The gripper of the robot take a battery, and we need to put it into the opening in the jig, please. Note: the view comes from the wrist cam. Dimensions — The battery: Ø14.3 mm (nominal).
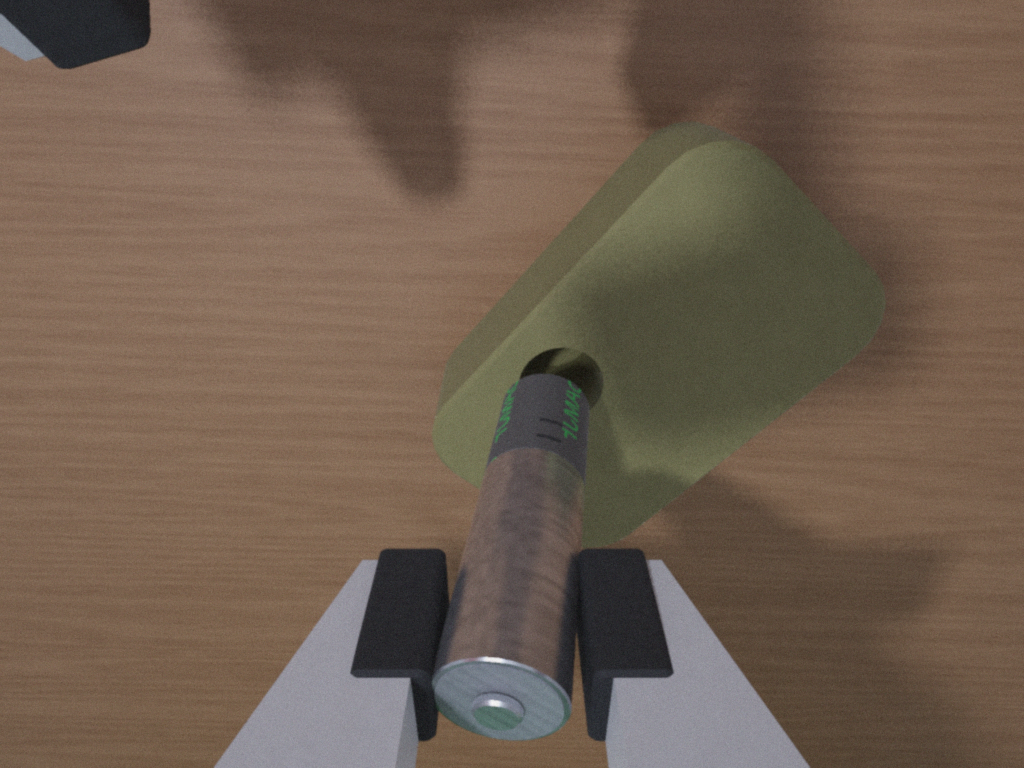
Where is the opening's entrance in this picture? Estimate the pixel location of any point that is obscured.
(560, 385)
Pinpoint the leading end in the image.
(545, 408)
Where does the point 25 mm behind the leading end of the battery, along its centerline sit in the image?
(528, 519)
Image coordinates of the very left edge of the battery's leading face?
(503, 410)
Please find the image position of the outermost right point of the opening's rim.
(603, 380)
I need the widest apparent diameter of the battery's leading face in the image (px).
87
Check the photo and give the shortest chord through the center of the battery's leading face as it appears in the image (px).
70
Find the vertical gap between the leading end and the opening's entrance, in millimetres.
9
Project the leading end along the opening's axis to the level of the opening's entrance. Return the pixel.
(543, 381)
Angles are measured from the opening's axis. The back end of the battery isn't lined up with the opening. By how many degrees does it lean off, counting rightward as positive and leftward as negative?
-8°
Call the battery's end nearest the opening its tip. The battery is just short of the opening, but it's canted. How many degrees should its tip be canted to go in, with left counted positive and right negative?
+8°
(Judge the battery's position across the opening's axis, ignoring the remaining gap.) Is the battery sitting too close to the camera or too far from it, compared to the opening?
Too close
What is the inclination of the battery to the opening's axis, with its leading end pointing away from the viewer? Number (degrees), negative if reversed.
-3
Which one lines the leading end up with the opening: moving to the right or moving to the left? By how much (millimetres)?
3 mm right
